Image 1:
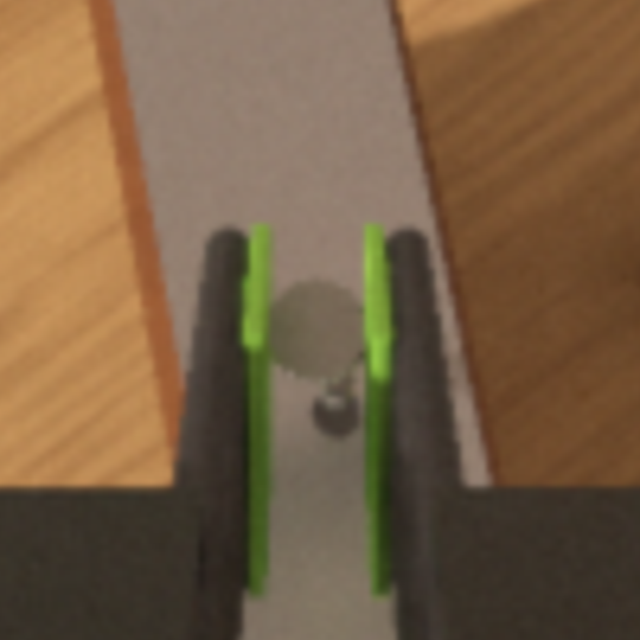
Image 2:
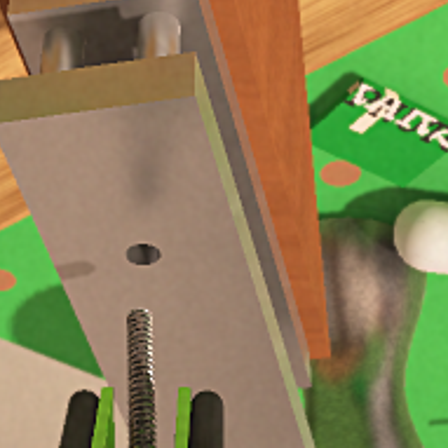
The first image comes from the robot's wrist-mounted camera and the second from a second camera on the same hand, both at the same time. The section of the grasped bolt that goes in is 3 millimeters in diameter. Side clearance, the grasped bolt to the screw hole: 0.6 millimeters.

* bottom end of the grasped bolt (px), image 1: (338, 389)
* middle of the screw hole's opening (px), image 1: (337, 412)
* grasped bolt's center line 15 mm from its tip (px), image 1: (325, 355)
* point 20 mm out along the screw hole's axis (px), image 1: (334, 355)
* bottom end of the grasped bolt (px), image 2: (139, 315)
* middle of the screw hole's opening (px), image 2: (143, 254)
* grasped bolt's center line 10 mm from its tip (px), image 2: (141, 398)
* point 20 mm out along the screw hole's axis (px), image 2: (137, 422)
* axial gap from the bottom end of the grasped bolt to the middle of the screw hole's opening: 7.6 mm
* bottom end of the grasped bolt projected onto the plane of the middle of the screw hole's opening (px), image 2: (141, 255)
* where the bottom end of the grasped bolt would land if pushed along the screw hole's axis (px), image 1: (339, 410)
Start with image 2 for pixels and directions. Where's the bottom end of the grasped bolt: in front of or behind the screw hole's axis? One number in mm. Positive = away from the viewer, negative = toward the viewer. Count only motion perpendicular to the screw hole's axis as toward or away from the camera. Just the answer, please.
0.2
